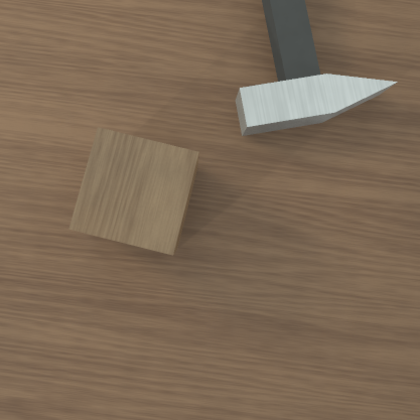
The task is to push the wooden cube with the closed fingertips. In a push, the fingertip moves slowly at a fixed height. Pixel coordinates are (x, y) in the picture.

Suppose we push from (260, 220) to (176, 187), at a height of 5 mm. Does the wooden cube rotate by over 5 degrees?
Yes.
